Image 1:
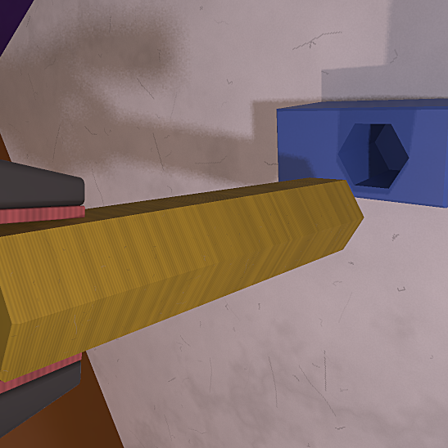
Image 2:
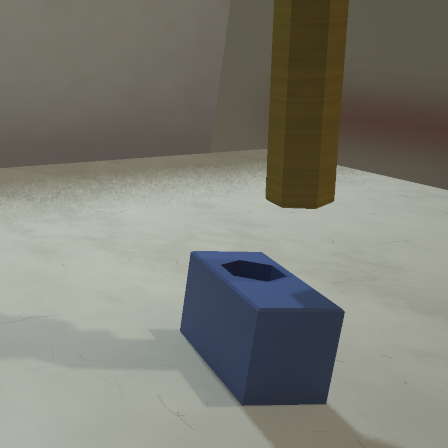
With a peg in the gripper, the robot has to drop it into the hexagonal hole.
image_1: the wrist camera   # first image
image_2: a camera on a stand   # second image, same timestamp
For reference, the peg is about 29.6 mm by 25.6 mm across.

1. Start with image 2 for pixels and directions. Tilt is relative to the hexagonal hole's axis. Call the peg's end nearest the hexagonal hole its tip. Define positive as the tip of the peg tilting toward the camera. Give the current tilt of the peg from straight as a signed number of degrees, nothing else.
-3

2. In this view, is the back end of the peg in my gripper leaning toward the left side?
Yes

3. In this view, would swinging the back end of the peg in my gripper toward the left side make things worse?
Yes

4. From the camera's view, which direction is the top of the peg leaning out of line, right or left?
Left

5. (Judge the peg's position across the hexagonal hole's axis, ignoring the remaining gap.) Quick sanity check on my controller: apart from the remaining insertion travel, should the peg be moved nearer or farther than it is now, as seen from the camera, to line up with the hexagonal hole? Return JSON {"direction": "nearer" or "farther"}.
{"direction": "nearer"}

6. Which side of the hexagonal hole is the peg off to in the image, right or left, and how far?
Right, 14.8 mm
